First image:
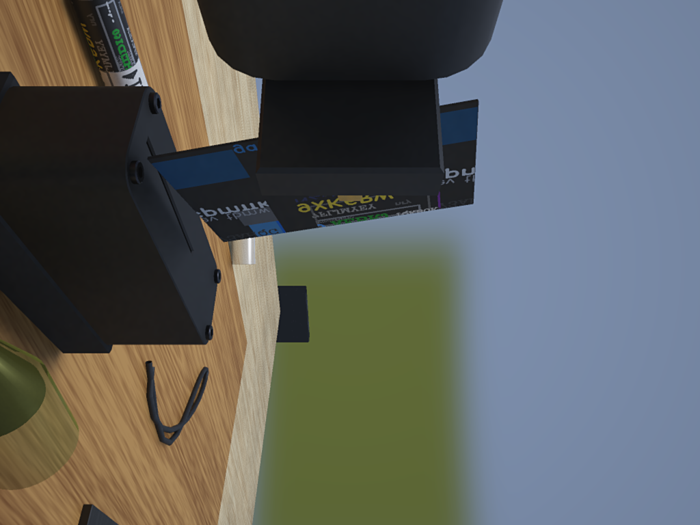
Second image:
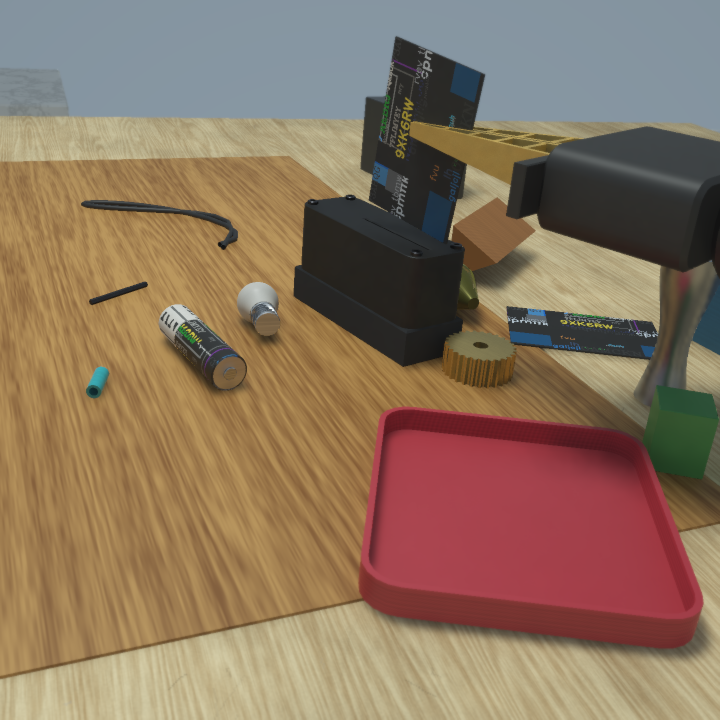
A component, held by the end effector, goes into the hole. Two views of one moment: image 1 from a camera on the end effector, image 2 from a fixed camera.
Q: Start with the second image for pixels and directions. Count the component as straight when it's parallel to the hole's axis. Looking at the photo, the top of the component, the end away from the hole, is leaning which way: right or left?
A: right
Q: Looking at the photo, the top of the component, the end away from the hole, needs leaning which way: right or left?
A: left
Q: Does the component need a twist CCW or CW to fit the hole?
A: It needs an 11° twist CW.
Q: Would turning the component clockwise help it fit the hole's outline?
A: Yes.
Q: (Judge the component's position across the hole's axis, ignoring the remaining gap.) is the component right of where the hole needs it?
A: yes
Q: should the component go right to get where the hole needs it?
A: no
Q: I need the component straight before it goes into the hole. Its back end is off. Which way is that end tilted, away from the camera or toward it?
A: Toward the camera.
